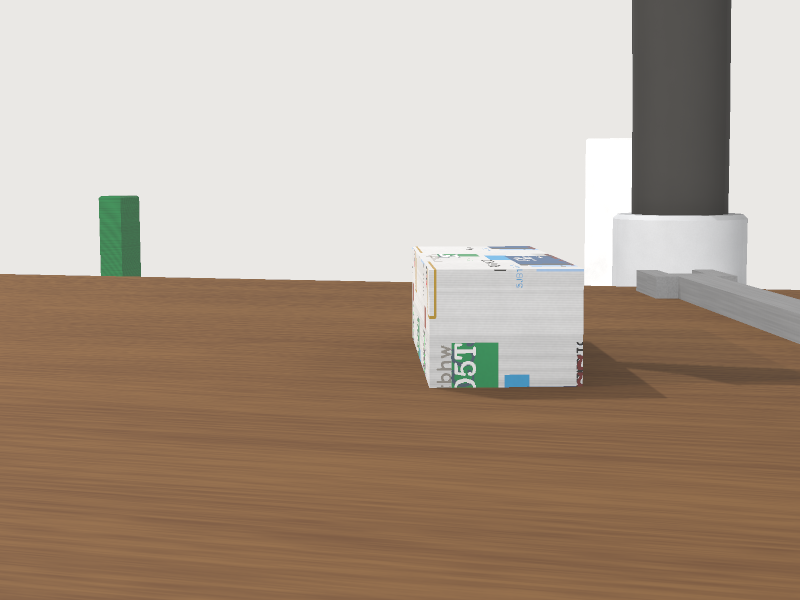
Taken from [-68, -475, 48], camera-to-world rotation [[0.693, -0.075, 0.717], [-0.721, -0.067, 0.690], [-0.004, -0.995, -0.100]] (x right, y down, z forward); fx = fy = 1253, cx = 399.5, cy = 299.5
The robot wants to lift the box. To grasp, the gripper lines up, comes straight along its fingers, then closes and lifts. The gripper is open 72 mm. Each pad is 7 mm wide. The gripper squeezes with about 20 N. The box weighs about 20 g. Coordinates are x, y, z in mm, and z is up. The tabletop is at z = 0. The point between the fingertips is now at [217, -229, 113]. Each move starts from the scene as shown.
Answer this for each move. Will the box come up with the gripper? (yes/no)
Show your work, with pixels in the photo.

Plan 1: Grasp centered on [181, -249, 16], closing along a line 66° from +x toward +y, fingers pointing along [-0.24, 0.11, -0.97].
Open fingertips: [388, 281] and [496, 303]
Their height above the table: 16 mm
Way in: a finger hits the box at [519, 263].
Answer: no

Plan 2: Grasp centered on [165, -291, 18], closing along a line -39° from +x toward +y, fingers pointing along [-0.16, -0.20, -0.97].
Open fingertips: [373, 304] and [671, 299]
Their height above the table: 18 mm
Way in: clear.
The fingers overlap it by 10 mm from their tips.
Width at the pads: 34 mm
Once gripped, the pads press on it head-on.
Weight: about 20 g
Center of mass: [486, 307]
The pads can hold that.
Answer: yes

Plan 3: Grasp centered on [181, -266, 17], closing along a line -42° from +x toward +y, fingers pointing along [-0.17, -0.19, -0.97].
Open fingertips: [346, 292] and [621, 289]
Their height above the table: 17 mm
Way in: clear.
The fingers overlap it by 10 mm from their tips.
Width at the pads: 34 mm
Once gripped, the pads press on it head-on.
Weight: about 20 g
Center of mass: [486, 307]
The pads can hold that.
Answer: yes

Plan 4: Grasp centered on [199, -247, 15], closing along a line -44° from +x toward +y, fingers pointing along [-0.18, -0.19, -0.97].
Open fingertips: [345, 290] and [601, 289]
Their height above the table: 15 mm
Way in: clear.
The fingers overlap it by 13 mm from their tips.
Width at the pads: 34 mm
Once gripped, the pads press on it head-on.
Weight: about 20 g
Center of mass: [486, 307]
The pads can hold that.
Answer: yes

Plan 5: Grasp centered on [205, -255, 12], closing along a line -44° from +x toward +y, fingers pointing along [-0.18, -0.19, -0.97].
Open fingertips: [383, 301] and [639, 299]
Their height above the table: 12 mm
Way in: clear.
The fingers overlap it by 15 mm from their tips.
Width at the pads: 36 mm
Once gripped, the pads press on it about 5° from head-on.
Weight: about 20 g
Center of mass: [486, 307]
The pads can hold that.
Answer: yes

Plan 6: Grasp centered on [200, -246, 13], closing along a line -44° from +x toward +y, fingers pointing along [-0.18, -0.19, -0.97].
Open fingertips: [348, 296] and [602, 295]
Their height above the table: 13 mm
Way in: clear.
The fingers overlap it by 14 mm from their tips.
Width at the pads: 34 mm
Once gripped, the pads press on it head-on.
Weight: about 20 g
Center of mass: [486, 307]
The pads can hold that.
Answer: yes

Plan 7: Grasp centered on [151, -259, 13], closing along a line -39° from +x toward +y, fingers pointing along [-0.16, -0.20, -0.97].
Open fingertips: [240, 318] and [529, 313]
Their height above the table: 13 mm
Way in: a finger hits the box at [531, 257].
Answer: no

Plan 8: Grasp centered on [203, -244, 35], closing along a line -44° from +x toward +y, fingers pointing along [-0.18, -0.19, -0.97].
Open fingertips: [347, 218] and [601, 217]
Their height above the table: 35 mm
Way in: clear.
Between the pads: nothing. They close 8 mm short of it.
Answer: no
